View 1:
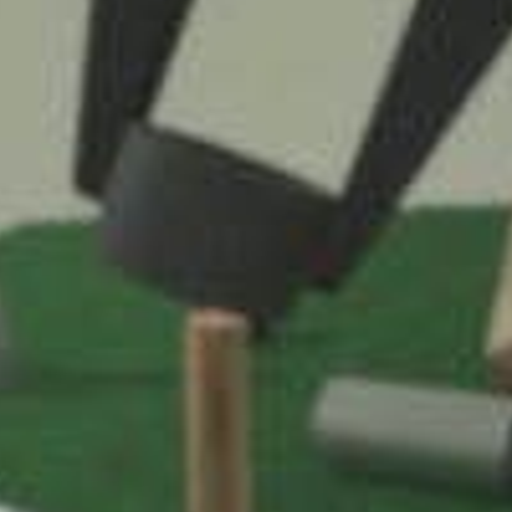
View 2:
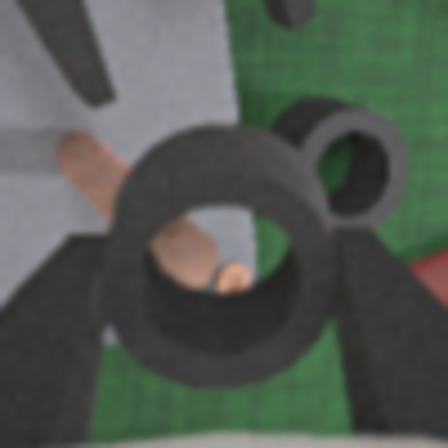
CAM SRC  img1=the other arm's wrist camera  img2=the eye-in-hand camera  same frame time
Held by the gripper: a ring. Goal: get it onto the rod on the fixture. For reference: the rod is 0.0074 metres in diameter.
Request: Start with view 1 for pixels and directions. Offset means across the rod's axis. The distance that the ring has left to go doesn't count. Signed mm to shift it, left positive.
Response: -3 mm
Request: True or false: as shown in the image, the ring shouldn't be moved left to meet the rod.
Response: True
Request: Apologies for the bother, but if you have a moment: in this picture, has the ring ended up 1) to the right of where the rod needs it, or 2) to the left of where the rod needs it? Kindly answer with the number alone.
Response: 2
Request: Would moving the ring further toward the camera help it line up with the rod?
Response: No
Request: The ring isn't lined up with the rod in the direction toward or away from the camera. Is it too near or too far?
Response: Too near
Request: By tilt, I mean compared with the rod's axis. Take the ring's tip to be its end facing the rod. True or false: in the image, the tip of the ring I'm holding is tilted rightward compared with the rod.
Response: False
